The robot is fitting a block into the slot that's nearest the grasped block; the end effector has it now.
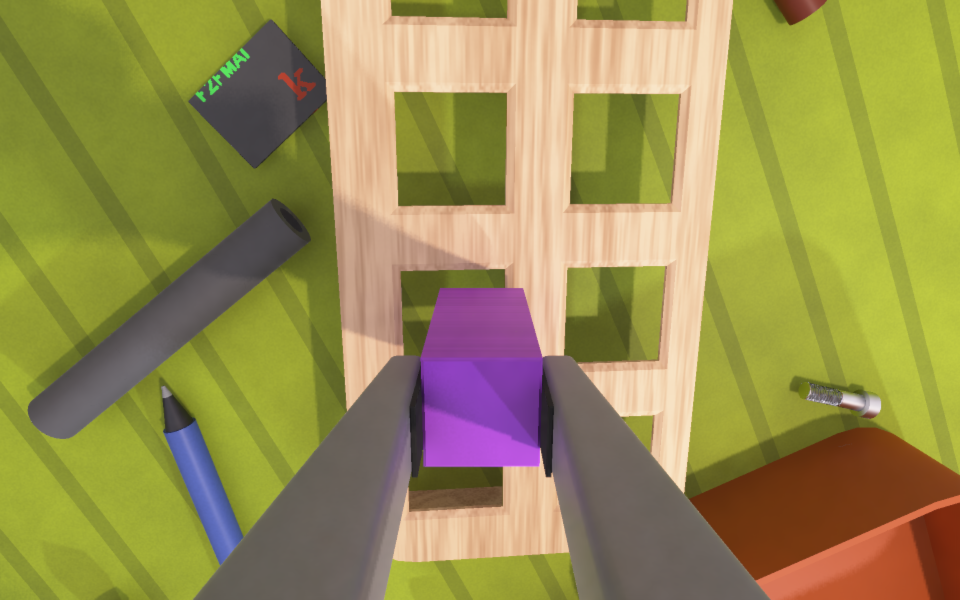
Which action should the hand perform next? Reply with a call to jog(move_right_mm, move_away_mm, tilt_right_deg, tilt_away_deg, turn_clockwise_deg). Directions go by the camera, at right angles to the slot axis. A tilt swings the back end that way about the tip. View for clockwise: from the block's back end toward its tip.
jog(-6.6, -1.6, 5, 1, 0)
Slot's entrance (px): (454, 321)
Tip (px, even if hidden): (481, 327)
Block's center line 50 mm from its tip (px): (481, 413)
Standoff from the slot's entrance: 4.9 mm
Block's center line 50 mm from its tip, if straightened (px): (508, 412)
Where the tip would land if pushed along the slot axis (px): (479, 321)
